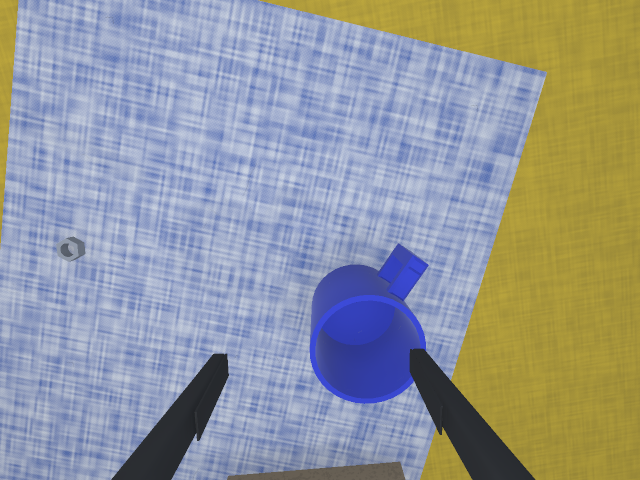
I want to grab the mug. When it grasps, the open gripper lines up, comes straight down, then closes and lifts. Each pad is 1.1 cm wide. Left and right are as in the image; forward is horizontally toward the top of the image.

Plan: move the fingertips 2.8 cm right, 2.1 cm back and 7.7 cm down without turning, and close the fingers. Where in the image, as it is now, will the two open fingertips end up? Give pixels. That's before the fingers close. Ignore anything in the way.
[297, 334] and [419, 331]

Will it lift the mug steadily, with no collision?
Yes.

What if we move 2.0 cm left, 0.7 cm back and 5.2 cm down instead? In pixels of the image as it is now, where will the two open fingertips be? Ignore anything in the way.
[217, 331] and [355, 328]

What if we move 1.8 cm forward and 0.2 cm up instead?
[225, 330] and [412, 326]

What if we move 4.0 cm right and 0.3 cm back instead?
[313, 370] and [494, 366]

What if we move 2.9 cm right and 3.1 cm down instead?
[293, 335] and [446, 331]
